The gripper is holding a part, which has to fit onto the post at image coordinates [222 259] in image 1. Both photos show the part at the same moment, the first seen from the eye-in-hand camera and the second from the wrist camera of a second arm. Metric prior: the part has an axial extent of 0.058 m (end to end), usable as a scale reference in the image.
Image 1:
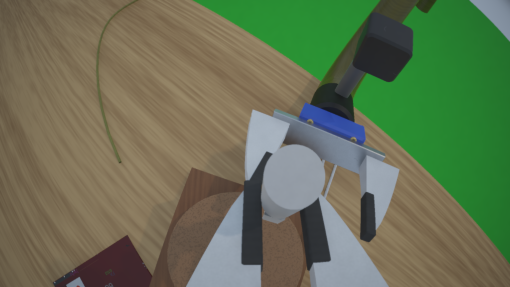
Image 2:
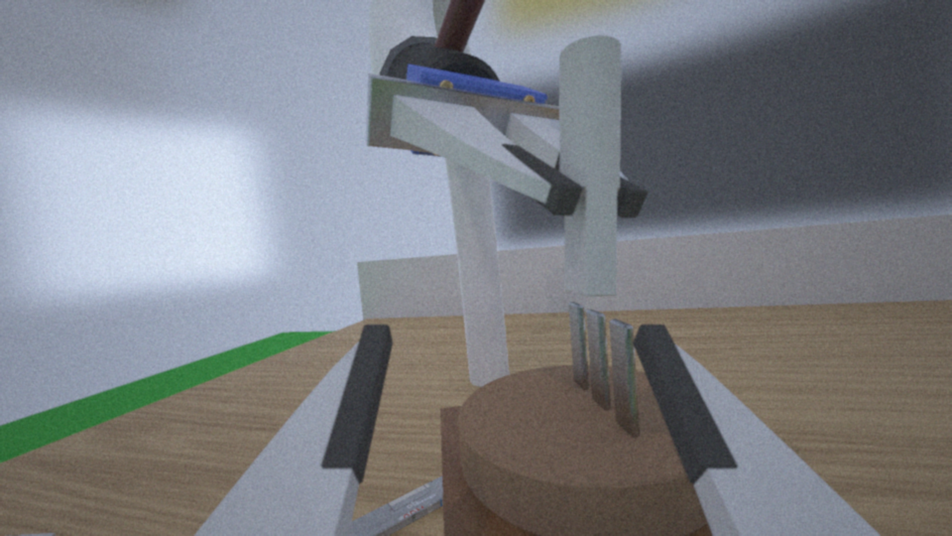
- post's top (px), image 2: (595, 311)
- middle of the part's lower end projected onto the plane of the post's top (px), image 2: (591, 339)
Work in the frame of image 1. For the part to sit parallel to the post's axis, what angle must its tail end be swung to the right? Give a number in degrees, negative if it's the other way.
5
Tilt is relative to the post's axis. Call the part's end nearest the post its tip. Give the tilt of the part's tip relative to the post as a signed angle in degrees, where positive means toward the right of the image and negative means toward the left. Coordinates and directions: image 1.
+5°
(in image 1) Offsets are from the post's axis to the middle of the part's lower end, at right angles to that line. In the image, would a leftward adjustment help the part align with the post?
Yes
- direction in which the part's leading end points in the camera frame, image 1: [0.00, 0.36, 0.93]
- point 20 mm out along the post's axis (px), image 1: (220, 264)
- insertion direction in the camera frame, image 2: [0.09, 0.99, 0.07]
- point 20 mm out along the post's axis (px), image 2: (591, 251)
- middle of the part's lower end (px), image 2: (588, 292)
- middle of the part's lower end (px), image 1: (275, 205)
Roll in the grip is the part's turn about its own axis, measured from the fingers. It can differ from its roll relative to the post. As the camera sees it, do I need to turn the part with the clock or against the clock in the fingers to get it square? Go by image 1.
against
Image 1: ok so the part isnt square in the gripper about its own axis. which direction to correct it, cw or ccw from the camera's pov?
ccw
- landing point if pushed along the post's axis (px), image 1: (271, 208)
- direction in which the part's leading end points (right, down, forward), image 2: [0.01, 1.00, 0.05]
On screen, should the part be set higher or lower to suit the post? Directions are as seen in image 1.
lower
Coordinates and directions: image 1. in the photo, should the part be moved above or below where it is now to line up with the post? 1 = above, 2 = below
2
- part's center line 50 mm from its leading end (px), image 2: (589, 85)
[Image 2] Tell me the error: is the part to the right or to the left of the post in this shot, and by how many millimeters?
To the left, 1.4 millimeters
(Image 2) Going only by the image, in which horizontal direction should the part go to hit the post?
Rightward
